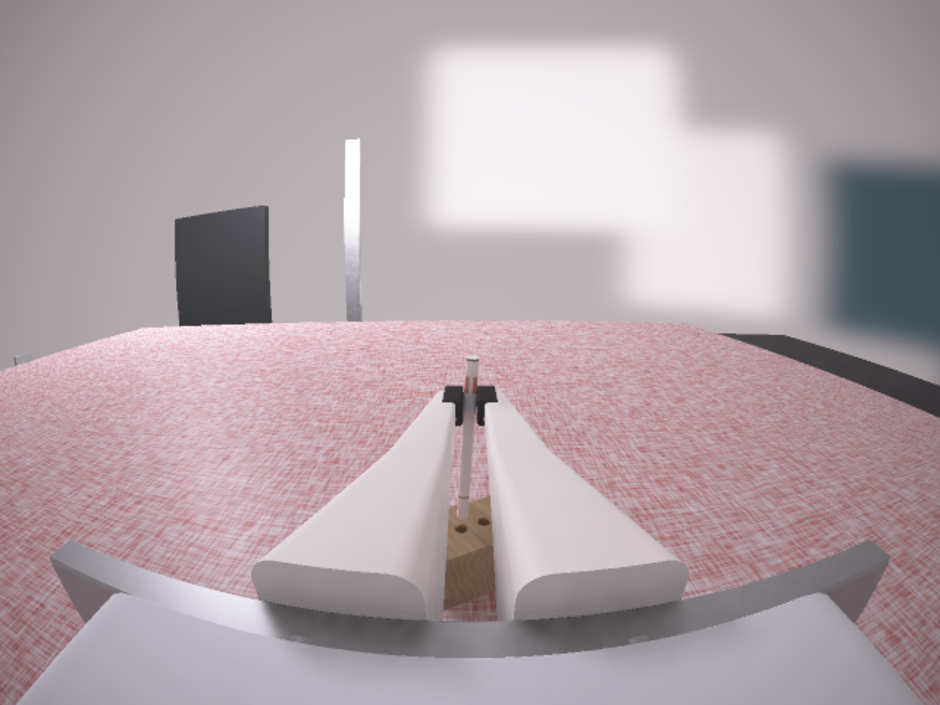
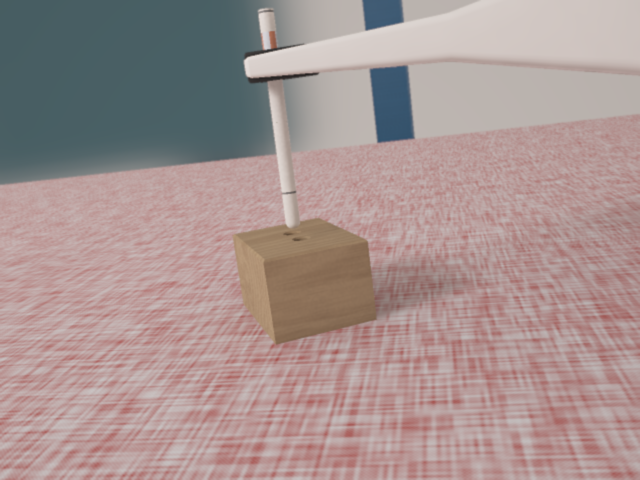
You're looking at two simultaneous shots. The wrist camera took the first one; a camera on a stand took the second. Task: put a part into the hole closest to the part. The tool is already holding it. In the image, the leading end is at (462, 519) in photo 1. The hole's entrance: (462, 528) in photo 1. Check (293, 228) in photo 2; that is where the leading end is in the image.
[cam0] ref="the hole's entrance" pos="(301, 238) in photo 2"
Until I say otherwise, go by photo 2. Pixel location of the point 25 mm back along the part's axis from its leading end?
(283, 147)
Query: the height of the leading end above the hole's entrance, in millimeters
3.3
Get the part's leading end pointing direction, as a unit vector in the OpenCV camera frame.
[0.12, 0.98, 0.17]
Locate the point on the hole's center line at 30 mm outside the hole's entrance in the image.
(287, 141)
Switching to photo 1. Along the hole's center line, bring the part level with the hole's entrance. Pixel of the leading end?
(462, 525)
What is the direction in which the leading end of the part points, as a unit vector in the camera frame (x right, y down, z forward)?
[-0.06, 0.98, 0.21]
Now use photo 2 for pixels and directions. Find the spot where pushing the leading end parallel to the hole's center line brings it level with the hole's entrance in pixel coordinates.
(295, 238)
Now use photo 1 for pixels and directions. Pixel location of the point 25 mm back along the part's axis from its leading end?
(465, 463)
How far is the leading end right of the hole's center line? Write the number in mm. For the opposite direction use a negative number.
0.1
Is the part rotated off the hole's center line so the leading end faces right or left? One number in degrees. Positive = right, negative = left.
-4
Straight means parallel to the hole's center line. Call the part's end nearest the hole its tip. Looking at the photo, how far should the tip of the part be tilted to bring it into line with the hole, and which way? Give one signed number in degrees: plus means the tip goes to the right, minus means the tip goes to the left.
4°
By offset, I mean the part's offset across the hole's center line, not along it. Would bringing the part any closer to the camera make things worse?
No
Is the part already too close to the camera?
No
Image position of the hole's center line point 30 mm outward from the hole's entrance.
(461, 461)
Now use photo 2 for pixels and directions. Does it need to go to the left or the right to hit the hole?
right
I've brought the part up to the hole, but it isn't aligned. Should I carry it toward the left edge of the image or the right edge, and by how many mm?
The right edge, 1.8 mm
